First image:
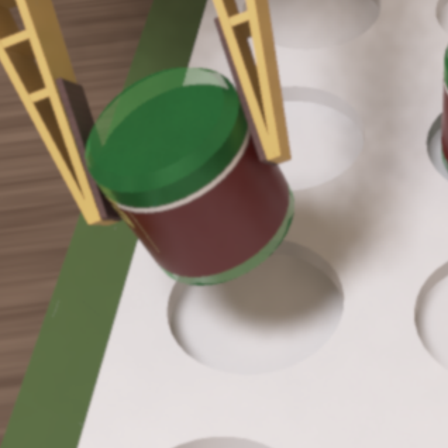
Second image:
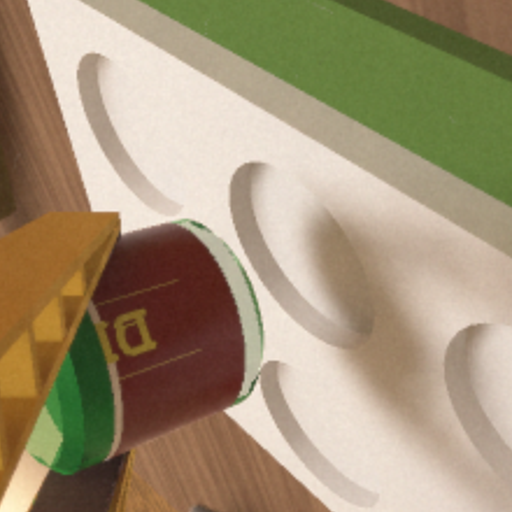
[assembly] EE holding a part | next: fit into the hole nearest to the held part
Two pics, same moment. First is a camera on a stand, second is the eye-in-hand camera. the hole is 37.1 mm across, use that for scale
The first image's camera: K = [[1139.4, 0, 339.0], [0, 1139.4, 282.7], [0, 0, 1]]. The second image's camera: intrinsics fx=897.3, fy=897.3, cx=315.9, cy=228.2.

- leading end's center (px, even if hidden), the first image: (227, 229)
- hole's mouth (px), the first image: (255, 302)
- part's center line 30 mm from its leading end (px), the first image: (159, 125)
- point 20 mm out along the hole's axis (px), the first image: (245, 237)
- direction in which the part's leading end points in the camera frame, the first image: [0.33, 0.58, 0.75]
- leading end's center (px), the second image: (214, 309)
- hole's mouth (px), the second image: (297, 258)
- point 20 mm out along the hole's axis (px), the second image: (205, 321)
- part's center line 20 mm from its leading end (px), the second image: (97, 348)
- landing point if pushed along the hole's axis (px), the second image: (305, 247)
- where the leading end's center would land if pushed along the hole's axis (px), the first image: (238, 292)

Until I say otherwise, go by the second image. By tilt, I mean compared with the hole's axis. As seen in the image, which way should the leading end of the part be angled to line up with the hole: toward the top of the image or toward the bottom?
top

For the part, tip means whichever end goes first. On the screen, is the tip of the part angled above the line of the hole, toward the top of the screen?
No

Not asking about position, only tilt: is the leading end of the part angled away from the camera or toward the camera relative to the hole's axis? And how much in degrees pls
away, 10°

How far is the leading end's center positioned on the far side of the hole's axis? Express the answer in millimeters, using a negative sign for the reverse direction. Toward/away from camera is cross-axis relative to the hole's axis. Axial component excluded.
-5

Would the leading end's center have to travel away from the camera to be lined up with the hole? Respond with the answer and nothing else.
yes
